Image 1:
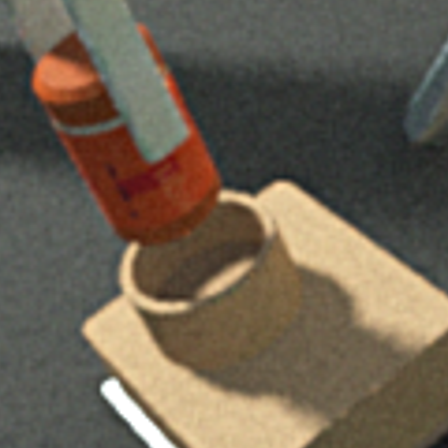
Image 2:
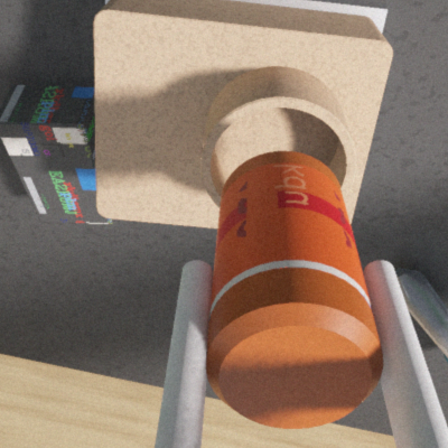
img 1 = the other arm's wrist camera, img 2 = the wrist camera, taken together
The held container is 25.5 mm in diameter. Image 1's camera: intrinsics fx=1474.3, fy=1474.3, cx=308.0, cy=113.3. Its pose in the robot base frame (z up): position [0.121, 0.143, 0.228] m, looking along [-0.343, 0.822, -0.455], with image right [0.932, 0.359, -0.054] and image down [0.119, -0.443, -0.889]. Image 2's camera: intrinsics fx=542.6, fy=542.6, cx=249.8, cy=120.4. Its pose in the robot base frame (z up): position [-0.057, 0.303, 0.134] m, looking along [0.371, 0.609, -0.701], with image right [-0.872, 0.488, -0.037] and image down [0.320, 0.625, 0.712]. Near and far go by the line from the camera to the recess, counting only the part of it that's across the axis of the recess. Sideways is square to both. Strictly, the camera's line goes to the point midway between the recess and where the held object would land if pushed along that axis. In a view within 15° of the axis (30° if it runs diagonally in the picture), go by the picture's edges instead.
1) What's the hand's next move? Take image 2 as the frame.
It's lined up and straight, so push it straight in.
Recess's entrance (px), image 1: (197, 249)
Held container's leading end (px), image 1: (169, 209)
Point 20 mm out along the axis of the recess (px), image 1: (163, 185)
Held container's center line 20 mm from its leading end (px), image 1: (134, 142)
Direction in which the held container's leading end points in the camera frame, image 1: [0.31, 0.75, 0.59]
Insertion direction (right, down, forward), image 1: [0.32, 0.75, 0.58]
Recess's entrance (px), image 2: (278, 168)
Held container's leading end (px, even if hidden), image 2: (281, 197)
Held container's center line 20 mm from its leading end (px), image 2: (285, 262)
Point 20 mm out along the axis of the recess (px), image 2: (283, 221)
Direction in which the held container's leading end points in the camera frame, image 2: [0.01, -0.45, 0.89]
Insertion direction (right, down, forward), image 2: [0.00, -0.45, 0.89]
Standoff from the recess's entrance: 13.9 mm
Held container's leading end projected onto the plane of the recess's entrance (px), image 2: (278, 163)
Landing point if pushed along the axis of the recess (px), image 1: (192, 254)
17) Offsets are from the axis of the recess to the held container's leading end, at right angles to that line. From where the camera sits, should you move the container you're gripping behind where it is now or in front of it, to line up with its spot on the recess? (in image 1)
Behind
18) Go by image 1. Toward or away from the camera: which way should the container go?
Away from the camera
